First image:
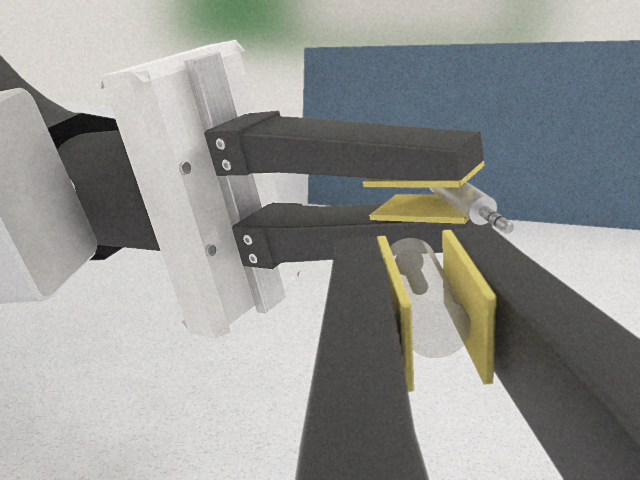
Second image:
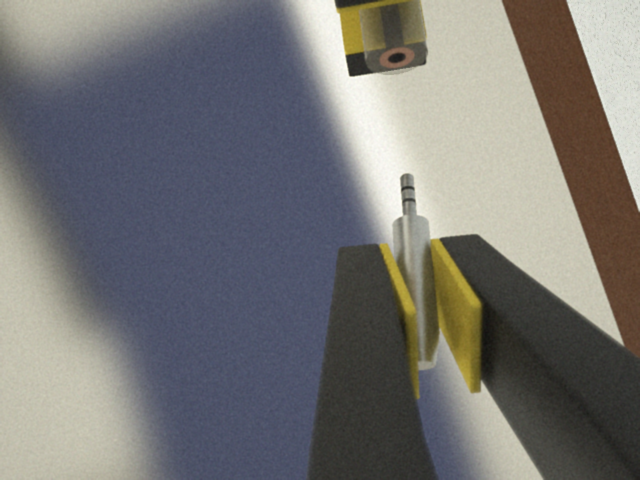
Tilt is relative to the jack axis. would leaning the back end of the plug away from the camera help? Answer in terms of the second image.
yes
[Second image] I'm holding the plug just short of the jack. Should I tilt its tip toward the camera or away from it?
Toward the camera.
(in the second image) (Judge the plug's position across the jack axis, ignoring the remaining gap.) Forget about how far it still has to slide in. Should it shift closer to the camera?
Yes
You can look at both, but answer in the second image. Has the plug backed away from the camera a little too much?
Yes
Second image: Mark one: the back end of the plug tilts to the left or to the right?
left
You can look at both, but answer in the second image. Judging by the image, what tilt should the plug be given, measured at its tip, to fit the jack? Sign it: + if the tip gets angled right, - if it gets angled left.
-3.1°
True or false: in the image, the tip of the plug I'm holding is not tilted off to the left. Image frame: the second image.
True
